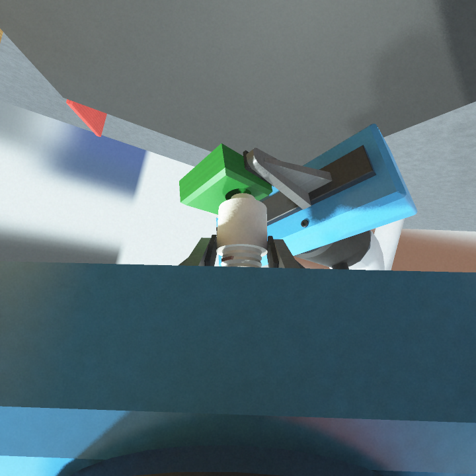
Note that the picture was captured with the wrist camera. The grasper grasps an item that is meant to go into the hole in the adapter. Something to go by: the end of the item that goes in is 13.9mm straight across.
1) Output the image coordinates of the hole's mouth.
(238, 195)
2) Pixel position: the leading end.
(242, 199)
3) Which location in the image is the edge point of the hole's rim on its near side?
(237, 188)
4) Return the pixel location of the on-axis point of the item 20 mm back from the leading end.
(242, 233)
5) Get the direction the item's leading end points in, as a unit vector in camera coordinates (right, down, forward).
[0.03, -0.94, 0.35]
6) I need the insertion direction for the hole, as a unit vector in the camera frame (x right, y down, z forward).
[-0.14, -0.93, 0.34]
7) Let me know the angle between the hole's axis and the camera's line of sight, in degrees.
60
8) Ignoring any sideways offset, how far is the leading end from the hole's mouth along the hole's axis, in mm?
2 mm
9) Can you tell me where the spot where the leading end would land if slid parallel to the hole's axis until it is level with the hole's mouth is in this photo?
(242, 197)
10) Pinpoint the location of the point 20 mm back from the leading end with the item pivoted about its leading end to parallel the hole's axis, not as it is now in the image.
(248, 233)
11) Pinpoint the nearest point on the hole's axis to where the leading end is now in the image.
(238, 198)
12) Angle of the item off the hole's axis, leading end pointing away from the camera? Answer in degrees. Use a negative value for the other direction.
1
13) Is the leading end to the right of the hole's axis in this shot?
yes
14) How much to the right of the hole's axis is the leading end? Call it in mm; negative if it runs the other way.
2
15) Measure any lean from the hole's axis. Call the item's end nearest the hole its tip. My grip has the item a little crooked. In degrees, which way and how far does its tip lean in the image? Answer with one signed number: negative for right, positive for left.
-9°
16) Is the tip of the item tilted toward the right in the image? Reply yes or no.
yes
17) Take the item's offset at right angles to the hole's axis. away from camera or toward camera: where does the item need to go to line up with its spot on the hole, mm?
toward camera, 2 mm
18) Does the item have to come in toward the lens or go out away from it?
in
